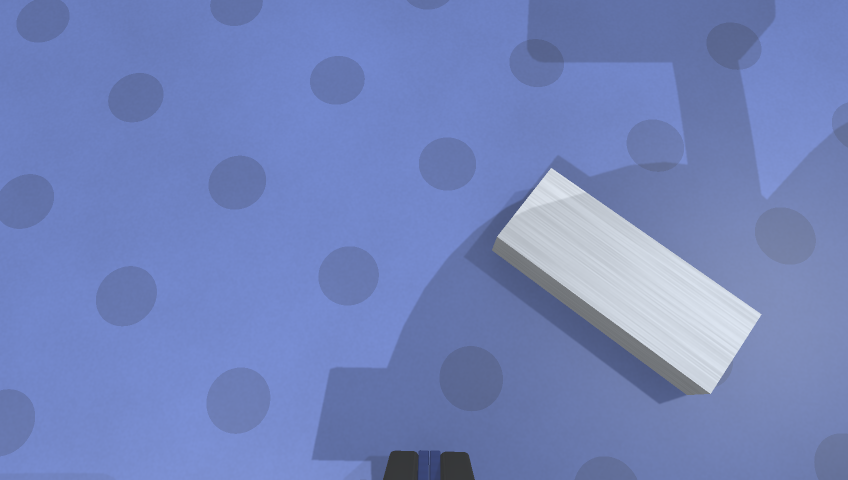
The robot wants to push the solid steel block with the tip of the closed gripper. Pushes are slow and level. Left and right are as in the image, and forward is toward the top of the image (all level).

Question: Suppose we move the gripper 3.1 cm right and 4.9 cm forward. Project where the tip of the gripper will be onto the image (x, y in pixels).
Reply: (568, 233)

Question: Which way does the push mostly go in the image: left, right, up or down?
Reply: up

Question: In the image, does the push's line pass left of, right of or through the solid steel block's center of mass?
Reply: Left of it

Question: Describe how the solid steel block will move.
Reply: It slides, and turns clockwise by about 35° (seen from above).

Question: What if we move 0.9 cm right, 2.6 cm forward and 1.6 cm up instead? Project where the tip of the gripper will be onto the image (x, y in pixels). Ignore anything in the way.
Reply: (474, 328)
